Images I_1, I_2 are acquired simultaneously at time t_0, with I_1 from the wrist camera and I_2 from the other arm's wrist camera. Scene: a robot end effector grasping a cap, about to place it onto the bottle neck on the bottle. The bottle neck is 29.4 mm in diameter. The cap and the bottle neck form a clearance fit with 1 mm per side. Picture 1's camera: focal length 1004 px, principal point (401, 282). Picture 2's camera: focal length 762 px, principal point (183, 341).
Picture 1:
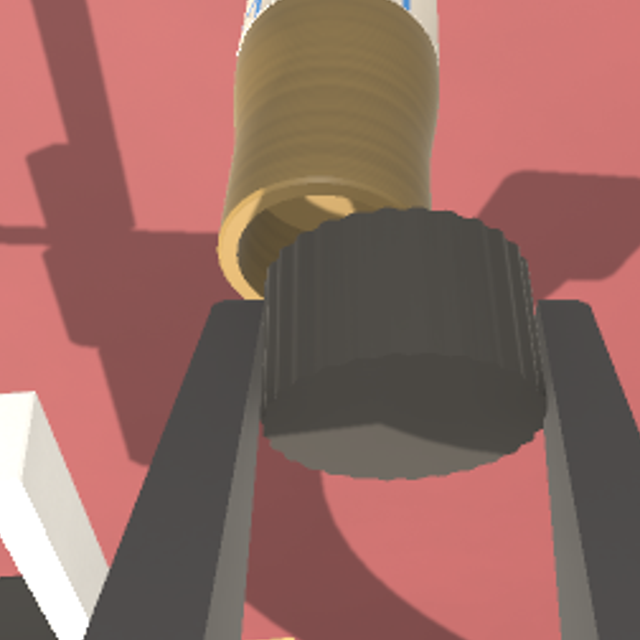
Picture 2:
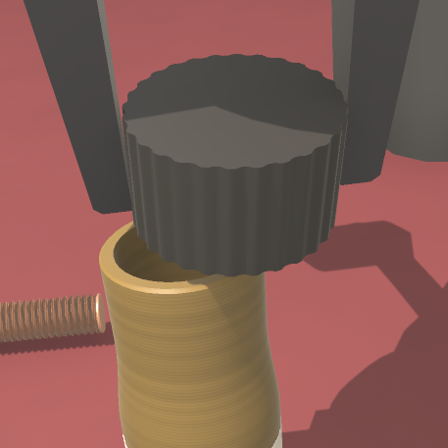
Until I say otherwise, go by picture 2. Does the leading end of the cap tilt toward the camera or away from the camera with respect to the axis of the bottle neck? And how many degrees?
away, 9°
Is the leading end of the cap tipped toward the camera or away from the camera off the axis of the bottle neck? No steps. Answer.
away
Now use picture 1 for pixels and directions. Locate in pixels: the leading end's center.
(397, 288)
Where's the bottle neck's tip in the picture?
(325, 260)
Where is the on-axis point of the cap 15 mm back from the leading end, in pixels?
(403, 388)
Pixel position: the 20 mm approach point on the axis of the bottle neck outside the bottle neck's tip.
(317, 377)
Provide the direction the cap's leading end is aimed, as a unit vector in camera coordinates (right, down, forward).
[-0.05, -0.83, 0.55]
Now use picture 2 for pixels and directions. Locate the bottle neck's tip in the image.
(180, 245)
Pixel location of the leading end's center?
(233, 210)
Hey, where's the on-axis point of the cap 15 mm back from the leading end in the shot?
(234, 133)
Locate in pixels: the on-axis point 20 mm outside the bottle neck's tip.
(167, 137)
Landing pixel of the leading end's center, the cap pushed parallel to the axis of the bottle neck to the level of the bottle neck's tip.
(235, 237)
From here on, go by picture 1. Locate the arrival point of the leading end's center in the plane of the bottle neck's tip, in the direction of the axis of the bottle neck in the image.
(397, 259)
